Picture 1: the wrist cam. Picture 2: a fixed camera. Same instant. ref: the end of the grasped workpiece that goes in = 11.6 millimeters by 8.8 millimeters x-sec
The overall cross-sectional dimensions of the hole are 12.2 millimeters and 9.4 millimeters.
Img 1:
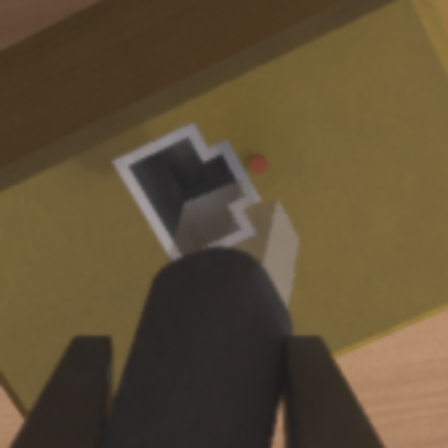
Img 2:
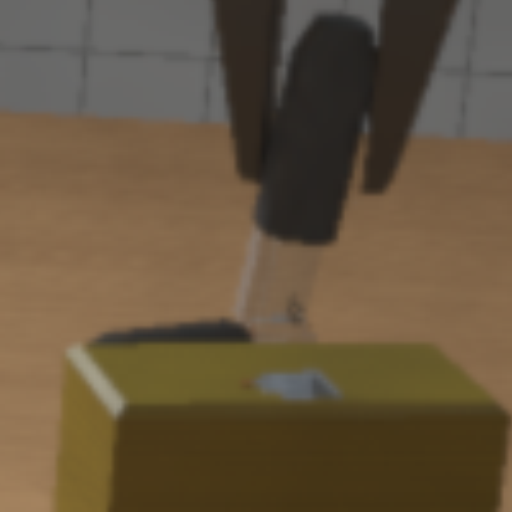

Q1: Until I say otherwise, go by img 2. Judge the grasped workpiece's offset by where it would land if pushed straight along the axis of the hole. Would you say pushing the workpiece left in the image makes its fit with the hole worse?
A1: Yes
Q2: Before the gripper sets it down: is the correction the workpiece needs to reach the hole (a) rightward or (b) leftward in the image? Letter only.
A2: a
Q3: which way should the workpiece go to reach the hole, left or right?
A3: right
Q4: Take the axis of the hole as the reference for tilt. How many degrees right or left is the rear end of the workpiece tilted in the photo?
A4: 7° right.
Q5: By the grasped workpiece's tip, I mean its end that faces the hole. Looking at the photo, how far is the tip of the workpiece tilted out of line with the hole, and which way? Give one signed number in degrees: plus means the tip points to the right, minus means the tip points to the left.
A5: -7°
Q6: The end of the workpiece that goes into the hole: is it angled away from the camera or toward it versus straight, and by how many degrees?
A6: Away from the camera, 2°
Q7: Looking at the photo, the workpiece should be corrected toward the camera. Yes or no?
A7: Yes
